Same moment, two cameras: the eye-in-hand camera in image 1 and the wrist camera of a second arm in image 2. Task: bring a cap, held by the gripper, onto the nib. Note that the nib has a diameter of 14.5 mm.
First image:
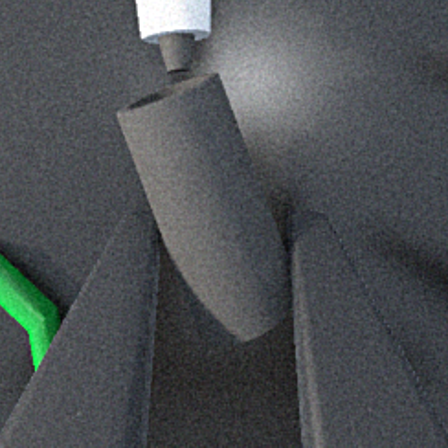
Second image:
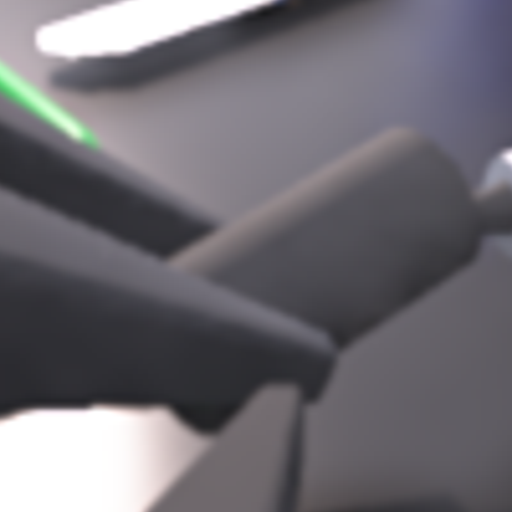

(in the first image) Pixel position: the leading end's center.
(167, 91)
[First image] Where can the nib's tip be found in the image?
(179, 70)
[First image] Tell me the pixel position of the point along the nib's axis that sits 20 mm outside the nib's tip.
(187, 181)
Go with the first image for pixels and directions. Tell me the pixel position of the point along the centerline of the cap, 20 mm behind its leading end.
(206, 194)
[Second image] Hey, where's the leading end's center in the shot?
(428, 198)
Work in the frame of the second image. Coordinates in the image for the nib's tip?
(464, 216)
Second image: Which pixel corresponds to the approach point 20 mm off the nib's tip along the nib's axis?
(319, 244)
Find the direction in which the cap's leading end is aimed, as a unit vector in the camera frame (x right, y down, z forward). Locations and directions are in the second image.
[0.72, -0.54, 0.44]
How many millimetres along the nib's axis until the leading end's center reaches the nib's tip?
4 mm
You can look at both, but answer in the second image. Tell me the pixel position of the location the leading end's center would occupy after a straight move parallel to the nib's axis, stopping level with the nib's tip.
(456, 193)
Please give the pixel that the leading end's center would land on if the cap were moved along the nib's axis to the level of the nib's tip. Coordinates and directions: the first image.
(166, 70)
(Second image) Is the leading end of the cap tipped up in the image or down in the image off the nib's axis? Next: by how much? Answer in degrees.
Up, 18°
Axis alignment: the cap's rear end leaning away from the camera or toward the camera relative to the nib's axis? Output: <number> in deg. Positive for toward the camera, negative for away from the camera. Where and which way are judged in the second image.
+9
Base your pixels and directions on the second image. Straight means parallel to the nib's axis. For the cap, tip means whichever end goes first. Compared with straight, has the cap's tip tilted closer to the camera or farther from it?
Farther from the camera.
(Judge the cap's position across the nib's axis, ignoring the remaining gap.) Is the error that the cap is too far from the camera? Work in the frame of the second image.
Yes
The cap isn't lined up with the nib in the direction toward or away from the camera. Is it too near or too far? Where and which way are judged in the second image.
Too far
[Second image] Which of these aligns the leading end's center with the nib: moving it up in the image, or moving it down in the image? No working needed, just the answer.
Down
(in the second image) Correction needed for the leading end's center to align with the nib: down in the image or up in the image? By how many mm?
Down, 3 mm
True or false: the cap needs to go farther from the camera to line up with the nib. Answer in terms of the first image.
True
